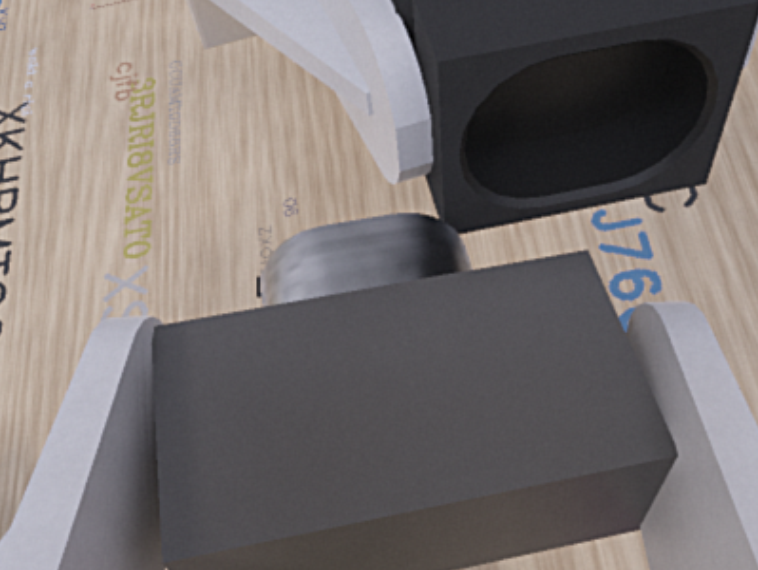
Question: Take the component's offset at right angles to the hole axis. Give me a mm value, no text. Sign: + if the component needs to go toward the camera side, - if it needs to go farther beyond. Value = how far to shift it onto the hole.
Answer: 4.7
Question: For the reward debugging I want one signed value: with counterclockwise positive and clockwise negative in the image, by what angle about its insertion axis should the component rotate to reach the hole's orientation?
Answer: 3°
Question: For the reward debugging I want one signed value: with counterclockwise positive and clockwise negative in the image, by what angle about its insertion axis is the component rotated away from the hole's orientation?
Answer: -3°
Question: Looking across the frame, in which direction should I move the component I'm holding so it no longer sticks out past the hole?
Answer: To the right.
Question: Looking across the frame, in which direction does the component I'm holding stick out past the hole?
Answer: To the left.
